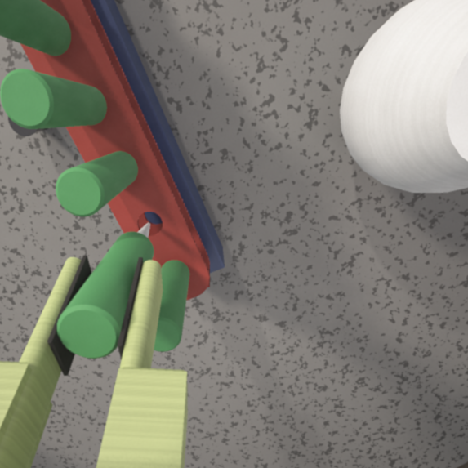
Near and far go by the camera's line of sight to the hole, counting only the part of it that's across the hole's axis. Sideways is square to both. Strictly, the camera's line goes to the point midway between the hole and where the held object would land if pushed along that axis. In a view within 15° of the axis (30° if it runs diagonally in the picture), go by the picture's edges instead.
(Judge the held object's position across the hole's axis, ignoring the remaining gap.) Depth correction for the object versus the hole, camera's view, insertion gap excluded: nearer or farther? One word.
farther

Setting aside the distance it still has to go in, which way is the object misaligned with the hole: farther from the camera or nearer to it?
Nearer
